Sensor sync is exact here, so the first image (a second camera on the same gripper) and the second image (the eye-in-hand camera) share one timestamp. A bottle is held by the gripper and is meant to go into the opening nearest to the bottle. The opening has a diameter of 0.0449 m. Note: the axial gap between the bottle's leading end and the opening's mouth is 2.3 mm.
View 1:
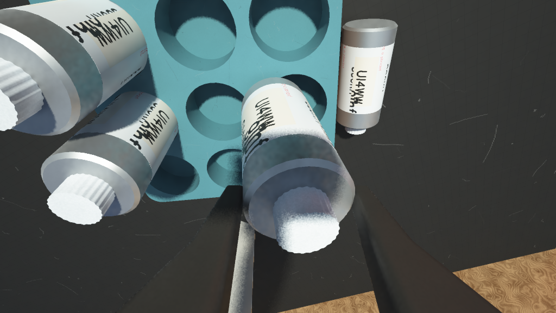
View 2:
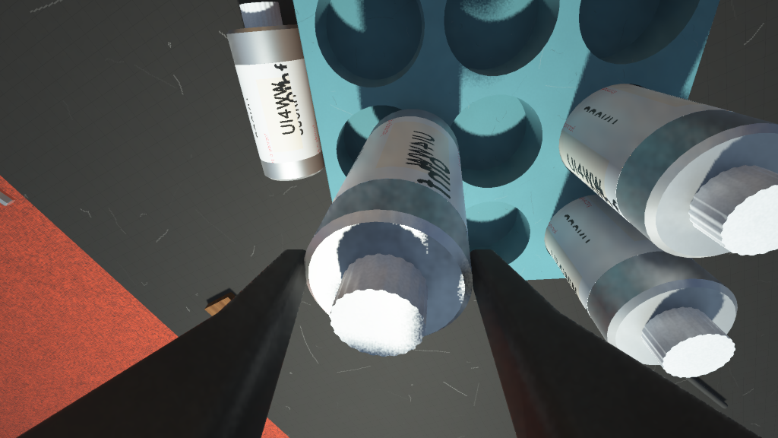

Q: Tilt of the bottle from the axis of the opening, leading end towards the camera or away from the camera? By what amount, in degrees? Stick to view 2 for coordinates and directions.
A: 3° towards

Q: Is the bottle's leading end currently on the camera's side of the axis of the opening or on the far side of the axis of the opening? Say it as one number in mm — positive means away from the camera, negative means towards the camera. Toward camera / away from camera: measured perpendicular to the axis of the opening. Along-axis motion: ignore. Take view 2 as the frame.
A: -0.6

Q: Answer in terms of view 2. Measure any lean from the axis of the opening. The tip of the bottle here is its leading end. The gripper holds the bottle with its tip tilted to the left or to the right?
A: The tip is tilted to the right.

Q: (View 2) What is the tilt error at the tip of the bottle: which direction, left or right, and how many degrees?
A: Right, 6°
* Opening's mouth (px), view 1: [294, 106]
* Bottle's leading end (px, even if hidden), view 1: [273, 108]
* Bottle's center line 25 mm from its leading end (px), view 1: [278, 125]
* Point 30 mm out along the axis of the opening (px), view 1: [298, 129]
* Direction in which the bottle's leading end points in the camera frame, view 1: [-0.13, -0.57, 0.81]
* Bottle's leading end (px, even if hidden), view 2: [412, 154]
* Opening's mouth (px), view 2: [382, 153]
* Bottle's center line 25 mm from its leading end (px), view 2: [407, 177]
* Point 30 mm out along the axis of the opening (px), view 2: [378, 177]
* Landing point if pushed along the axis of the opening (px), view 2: [412, 153]
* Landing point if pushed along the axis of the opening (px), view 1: [273, 107]
